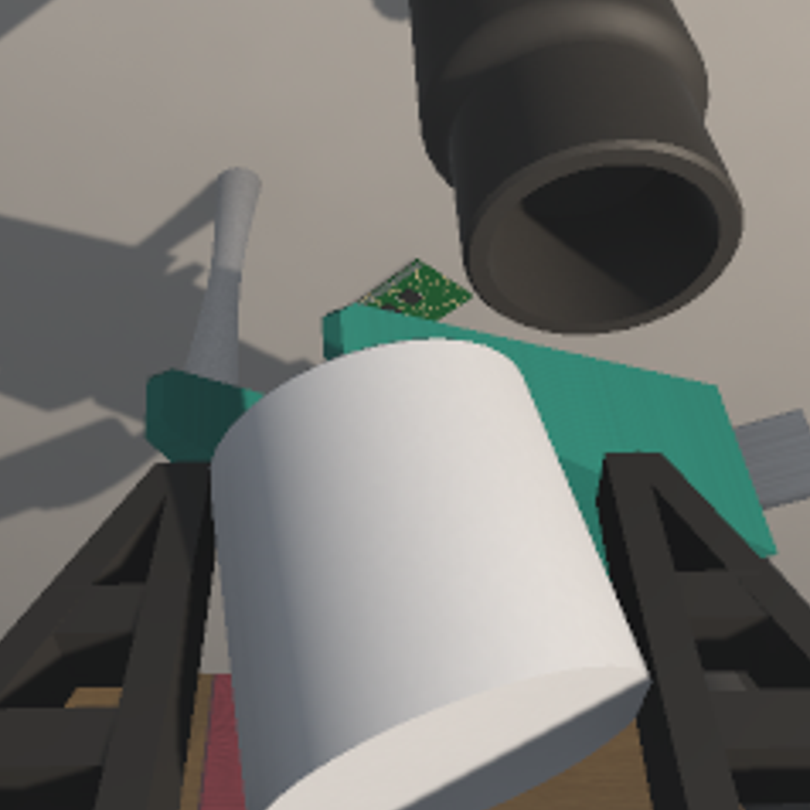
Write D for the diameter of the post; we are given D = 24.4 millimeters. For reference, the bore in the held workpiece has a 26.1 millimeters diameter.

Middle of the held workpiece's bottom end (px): [373, 438]
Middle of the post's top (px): [603, 249]
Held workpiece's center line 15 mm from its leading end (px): [421, 619]
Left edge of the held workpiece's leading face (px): [215, 494]
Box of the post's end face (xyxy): [469, 148, 739, 335]
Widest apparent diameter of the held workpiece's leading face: 327 px
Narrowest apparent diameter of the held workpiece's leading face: 163 px
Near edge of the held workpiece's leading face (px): [348, 351]
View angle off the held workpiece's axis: 63°
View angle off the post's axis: 51°

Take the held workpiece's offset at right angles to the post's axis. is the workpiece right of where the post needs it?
no

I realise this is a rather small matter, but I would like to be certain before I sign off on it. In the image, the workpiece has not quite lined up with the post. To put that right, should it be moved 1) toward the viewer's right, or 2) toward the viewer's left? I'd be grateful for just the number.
1

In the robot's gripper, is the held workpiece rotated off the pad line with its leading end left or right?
Left

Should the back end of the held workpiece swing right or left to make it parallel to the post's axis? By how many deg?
13° left

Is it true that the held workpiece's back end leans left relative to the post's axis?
No

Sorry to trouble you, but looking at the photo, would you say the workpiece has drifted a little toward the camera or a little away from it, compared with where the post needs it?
away

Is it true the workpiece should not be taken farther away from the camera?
Yes

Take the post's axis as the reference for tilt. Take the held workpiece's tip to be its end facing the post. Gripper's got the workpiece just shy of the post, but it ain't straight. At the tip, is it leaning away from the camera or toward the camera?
Toward

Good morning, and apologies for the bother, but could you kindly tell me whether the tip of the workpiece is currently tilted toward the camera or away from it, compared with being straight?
Toward
